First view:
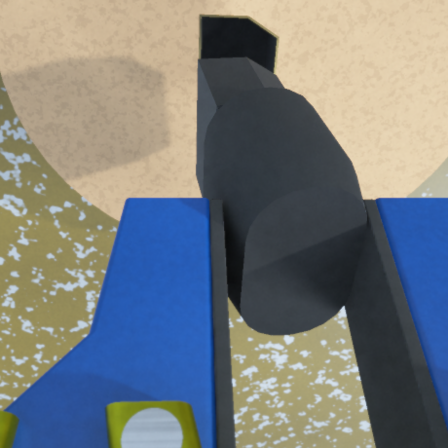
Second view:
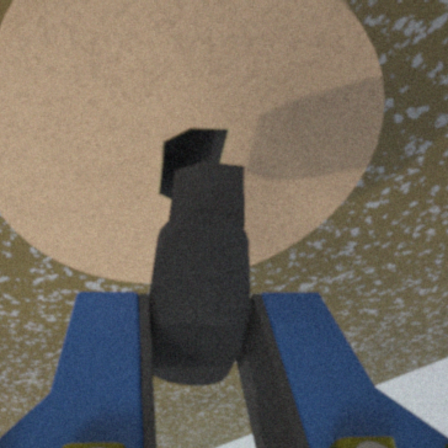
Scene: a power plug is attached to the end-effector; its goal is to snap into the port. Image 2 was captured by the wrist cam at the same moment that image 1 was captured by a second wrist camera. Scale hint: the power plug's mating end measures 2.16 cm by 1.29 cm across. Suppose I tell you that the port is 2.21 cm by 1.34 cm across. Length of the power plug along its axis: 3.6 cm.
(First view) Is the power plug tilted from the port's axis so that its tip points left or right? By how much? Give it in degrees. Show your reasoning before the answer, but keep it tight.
Tip at [234, 118]
30 mm back along its center line: [286, 233]
If it were straight, that would be at [242, 227]
The difference has a component of 43.3 px right
At about 8.14 px/mm, that's 43.3 / 8.14 = 5.3 mm
Its rear end leans asin(5.3 / 30) = 10° that way, so its tip points left
=> 10 degrees left
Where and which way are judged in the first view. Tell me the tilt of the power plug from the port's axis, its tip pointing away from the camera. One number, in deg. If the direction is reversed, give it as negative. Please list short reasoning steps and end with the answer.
Tip at [234, 118]
30 mm back along its center line: [286, 233]
If it were straight, that would be at [242, 227]
The difference has a component of 12.2 px away from the camera
At about 6.42 px/mm, that's 12.2 / 6.42 = 1.9 mm
Its rear end leans asin(1.9 / 30) = 4° that way, so its tip points toward the camera
=> -4
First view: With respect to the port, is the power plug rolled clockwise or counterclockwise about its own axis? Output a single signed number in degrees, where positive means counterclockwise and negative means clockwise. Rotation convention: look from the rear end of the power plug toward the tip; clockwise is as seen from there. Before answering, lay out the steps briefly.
Across its tip, its midline runs from [196, 120] to [271, 115]
Matched to the port, that would run from [196, 120] to [271, 115]
So it's rolled about 0°
=> 0
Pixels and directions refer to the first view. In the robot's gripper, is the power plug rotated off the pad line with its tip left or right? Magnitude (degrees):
9 degrees left
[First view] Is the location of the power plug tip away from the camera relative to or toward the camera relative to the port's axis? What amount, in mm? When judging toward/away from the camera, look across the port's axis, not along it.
2.0 mm away
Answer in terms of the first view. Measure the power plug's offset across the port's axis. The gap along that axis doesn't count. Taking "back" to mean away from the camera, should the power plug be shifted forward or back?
forward
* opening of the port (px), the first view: [236, 78]
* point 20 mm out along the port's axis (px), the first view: [241, 128]
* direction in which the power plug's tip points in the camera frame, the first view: [-0.20, -0.58, 0.79]
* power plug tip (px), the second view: [201, 202]
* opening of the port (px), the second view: [189, 169]
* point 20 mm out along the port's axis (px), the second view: [201, 237]
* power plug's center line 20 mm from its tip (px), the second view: [196, 278]
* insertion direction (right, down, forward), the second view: [-0.06, -0.85, 0.53]
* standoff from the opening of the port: 12.2 mm
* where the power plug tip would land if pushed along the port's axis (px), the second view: [194, 162]
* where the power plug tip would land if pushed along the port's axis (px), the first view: [232, 88]
